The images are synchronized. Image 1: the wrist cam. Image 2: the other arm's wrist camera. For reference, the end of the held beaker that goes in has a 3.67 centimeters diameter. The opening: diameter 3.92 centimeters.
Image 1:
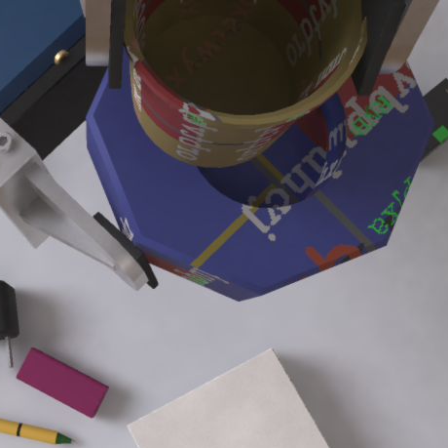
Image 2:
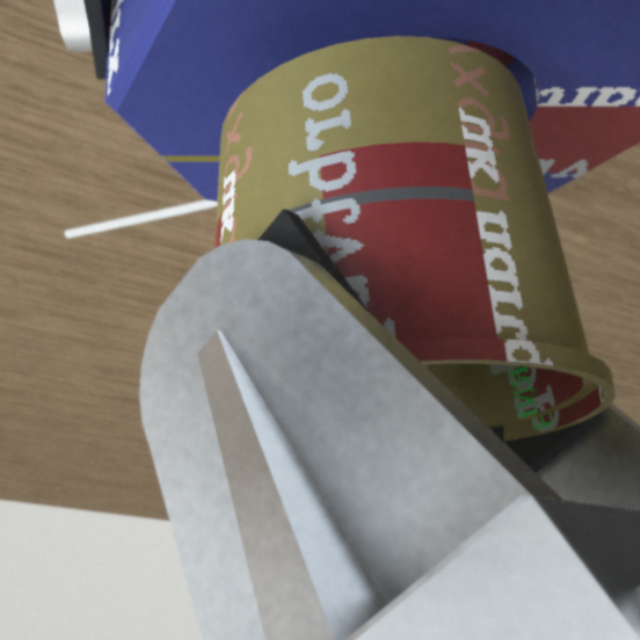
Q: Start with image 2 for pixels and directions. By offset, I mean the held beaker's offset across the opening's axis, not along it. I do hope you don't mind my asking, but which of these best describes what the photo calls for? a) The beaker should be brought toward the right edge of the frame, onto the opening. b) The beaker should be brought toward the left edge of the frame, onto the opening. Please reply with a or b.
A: a
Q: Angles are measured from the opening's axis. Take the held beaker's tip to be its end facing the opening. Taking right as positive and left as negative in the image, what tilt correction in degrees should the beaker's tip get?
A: 2°
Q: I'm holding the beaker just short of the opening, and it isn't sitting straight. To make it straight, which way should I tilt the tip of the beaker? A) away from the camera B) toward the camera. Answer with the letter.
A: B
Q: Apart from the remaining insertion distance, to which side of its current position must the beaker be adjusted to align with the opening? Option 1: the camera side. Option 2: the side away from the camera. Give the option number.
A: 2
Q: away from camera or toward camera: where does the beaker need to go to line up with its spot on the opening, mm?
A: away from camera, 16 mm
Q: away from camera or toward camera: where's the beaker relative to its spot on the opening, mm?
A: toward camera, 16 mm
